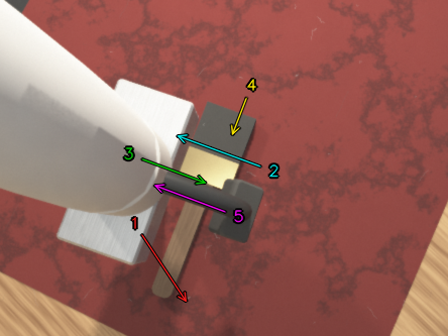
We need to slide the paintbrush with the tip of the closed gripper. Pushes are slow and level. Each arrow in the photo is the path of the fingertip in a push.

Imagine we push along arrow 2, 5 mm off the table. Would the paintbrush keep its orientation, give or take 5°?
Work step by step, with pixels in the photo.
The push goes from [260, 166] to [178, 136].
In the photo, it goes mostly left.
The center of mass is at [204, 182].
The push's line passes above the center of mass.
Pushing left, above the center of mass, turns it counterclockwise.
Answer: No.
